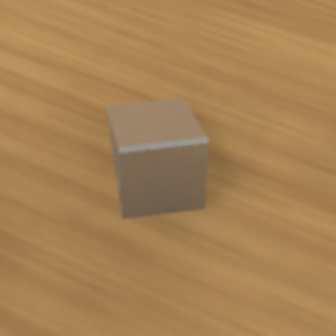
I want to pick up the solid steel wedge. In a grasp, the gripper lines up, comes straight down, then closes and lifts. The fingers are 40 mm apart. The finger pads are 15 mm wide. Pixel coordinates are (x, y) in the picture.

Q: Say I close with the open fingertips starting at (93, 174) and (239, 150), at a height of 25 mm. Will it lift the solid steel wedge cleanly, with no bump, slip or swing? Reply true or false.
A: true
